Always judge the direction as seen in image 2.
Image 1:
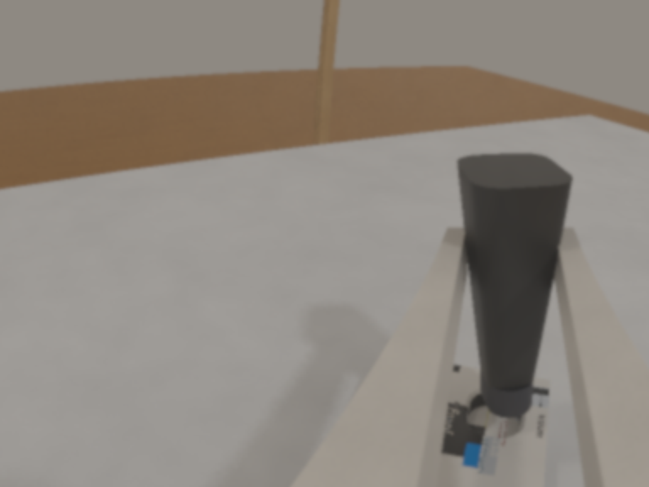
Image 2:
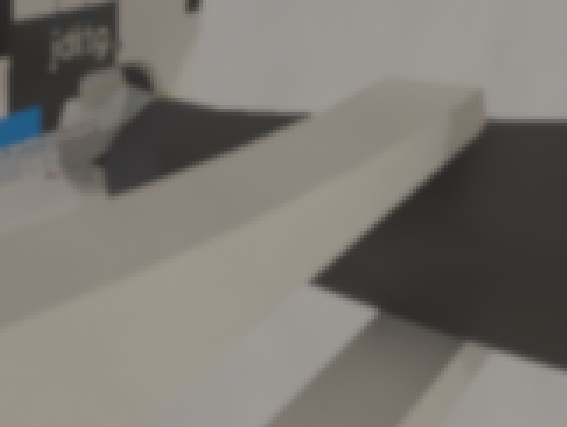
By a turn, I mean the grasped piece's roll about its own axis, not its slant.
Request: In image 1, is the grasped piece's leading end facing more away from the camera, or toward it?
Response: away
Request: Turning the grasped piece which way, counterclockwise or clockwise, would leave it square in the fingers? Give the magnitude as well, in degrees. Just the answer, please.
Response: 16° clockwise
